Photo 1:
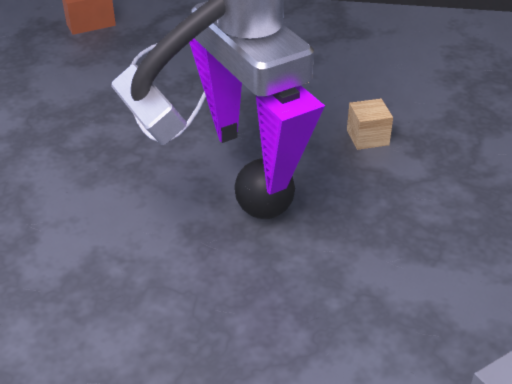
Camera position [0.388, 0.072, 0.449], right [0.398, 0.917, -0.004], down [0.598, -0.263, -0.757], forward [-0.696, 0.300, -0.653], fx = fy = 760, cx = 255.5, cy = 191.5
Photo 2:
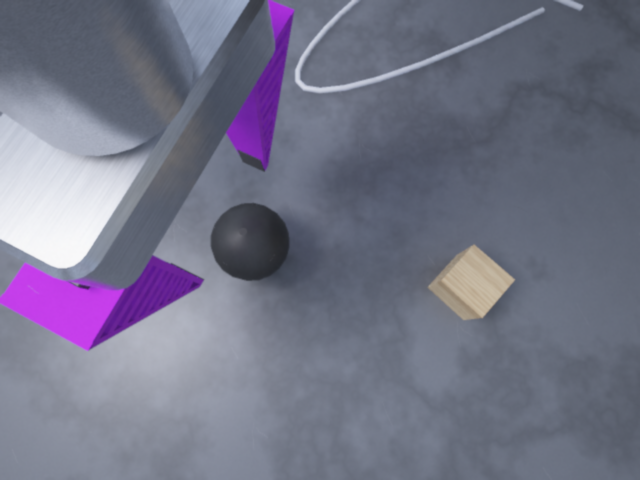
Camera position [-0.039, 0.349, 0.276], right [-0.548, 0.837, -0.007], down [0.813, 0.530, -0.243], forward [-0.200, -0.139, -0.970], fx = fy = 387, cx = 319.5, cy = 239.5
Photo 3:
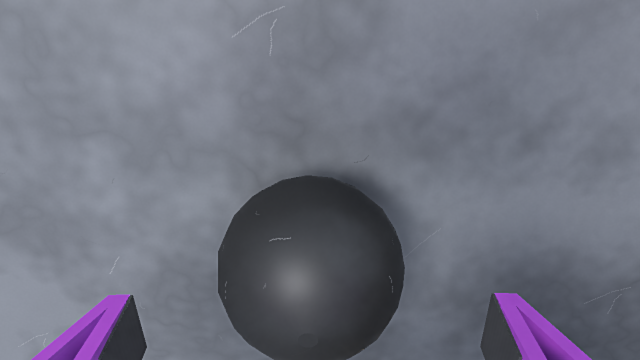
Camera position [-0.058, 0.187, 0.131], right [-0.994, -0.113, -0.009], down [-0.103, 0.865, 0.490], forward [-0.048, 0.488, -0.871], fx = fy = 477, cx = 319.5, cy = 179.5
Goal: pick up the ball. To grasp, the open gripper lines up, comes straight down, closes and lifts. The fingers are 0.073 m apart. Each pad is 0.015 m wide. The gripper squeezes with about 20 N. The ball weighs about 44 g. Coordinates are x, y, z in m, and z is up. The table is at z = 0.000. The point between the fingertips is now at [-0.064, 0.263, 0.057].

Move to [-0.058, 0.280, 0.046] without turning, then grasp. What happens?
It slips out of the fingers as they lift.

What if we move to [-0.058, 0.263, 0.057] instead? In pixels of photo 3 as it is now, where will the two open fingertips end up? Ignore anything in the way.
[112, 319] and [457, 318]

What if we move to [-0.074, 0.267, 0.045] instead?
[204, 299] and [508, 298]
